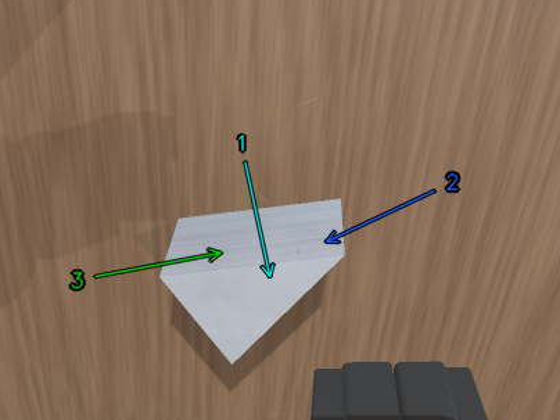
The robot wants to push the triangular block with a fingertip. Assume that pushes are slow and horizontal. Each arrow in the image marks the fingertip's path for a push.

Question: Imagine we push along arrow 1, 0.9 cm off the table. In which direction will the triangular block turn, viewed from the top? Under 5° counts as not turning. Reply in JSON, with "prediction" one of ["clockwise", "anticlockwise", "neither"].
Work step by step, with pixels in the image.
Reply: The push goes from (245, 162) to (269, 276).
In the image, it goes mostly down.
The center of mass is at (248, 269). Projected to the push's height, it's at (251, 253).
The push's line passes right of the center of mass.
Pushing down, right of the center of mass, turns it clockwise.
Answer: {"prediction": "clockwise"}
